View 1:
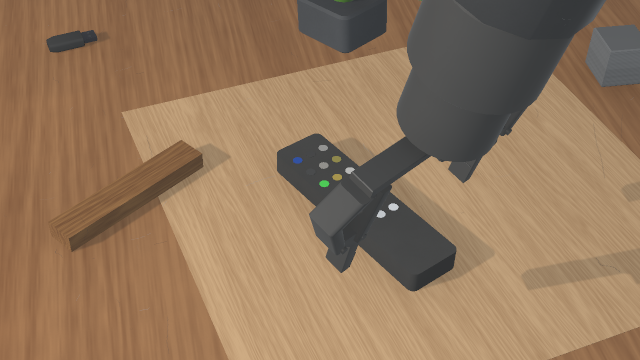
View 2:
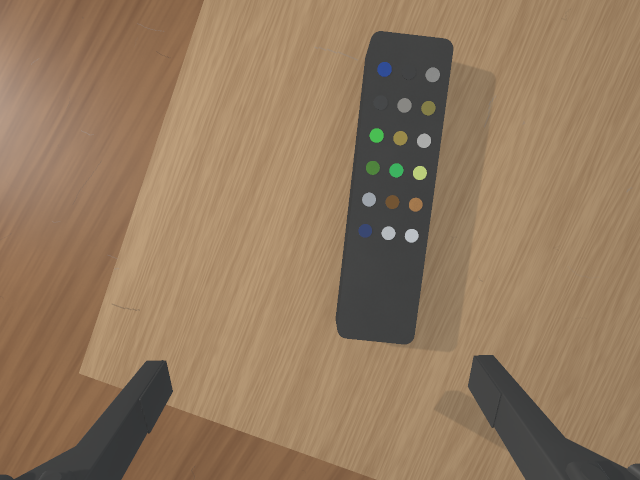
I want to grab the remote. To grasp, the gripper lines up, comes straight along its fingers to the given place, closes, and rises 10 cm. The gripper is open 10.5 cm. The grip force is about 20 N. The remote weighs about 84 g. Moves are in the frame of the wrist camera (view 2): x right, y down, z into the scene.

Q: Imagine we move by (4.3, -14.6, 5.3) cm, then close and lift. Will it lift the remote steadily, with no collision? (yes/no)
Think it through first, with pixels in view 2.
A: Open fingertips: (302, 50) and (503, 48)
Their height above the table: 0.7 cm
Way in: clear.
The fingers overlap it by 1.2 cm from their tips.
Width at the pads: 4.1 cm
Once gripped, the pads press on it head-on.
Weight: about 84 g
Center of mass: (389, 195)
The pads can hold that.
Answer: yes

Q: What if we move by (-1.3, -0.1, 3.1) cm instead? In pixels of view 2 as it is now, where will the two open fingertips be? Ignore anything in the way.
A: (174, 344) and (408, 341)
